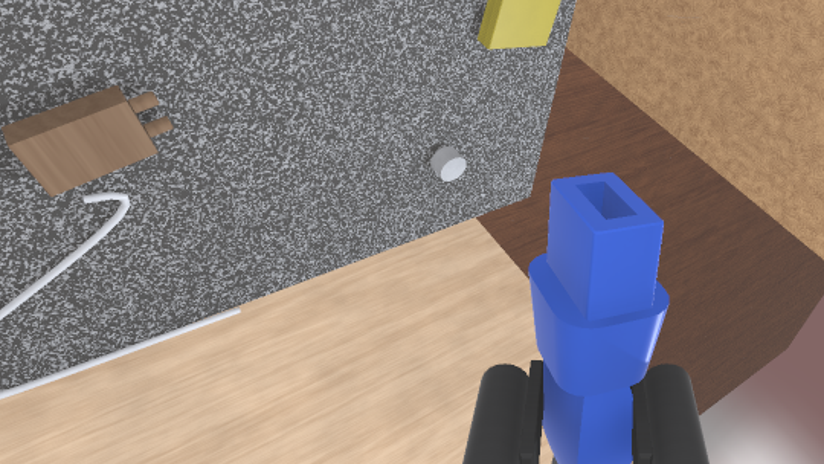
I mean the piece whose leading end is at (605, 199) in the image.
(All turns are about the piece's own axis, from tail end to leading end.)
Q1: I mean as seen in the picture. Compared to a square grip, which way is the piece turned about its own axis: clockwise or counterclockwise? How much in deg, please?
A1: 24° counterclockwise
